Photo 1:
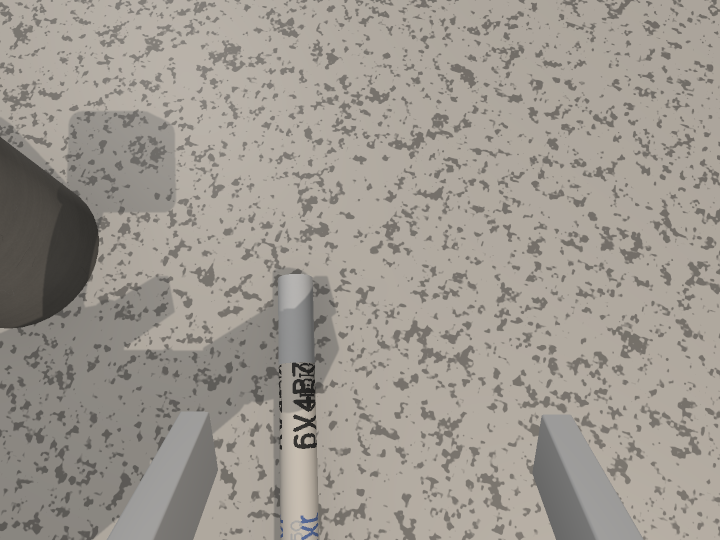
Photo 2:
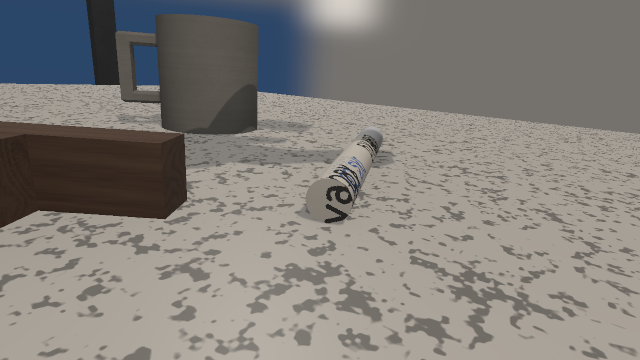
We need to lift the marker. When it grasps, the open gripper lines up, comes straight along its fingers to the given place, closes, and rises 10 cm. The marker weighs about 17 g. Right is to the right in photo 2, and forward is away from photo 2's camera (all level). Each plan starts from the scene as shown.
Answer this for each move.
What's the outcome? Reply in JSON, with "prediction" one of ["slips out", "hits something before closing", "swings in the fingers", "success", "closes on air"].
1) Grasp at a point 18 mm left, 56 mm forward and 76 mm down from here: {"prediction": "closes on air"}
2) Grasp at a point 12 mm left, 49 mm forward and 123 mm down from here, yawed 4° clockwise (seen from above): {"prediction": "success"}
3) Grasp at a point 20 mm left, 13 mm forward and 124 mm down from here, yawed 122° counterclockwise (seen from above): {"prediction": "hits something before closing"}
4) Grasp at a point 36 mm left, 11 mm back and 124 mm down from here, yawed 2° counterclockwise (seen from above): {"prediction": "success"}
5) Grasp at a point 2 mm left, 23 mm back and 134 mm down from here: {"prediction": "hits something before closing"}
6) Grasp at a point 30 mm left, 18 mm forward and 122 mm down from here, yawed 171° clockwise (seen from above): {"prediction": "success"}
